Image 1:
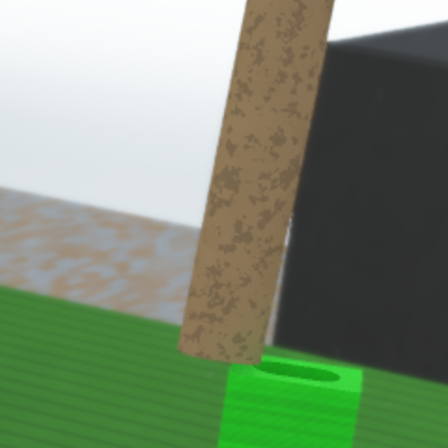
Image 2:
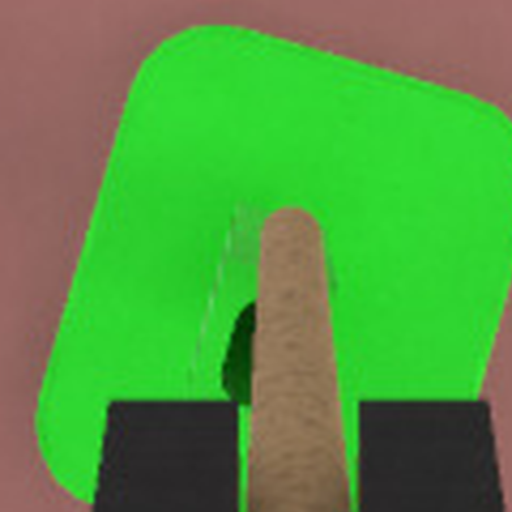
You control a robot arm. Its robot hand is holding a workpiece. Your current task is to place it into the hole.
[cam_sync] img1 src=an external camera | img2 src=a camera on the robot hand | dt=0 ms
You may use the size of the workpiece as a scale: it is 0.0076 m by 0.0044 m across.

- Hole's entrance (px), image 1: [296, 371]
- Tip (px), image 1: [219, 355]
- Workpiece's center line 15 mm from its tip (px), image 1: [252, 189]
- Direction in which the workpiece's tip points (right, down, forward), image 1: [-0.17, 0.93, 0.33]
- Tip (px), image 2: [289, 259]
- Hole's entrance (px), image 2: [259, 353]
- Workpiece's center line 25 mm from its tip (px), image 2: [291, 335]
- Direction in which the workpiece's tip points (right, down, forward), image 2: [-0.01, 0.00, 1.00]
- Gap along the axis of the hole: 0.4 mm
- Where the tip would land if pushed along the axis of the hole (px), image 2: [289, 258]
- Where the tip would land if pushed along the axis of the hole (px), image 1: [218, 358]

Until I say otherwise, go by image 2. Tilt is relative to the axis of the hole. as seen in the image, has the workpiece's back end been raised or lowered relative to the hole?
it's been lowered.

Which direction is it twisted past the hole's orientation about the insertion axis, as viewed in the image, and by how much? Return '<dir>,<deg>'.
counterclockwise,13

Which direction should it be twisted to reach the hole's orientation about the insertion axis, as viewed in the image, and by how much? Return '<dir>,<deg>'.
clockwise,13

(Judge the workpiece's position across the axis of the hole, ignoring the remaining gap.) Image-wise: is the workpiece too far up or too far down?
Too far up

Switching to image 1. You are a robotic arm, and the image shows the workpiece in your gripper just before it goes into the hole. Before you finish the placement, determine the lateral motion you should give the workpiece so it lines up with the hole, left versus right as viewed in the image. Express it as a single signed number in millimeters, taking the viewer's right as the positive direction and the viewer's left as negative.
+7.0 mm

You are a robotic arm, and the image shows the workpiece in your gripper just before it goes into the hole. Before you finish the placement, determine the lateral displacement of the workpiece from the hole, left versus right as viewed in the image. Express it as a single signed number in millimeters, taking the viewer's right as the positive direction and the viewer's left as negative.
-7.0 mm
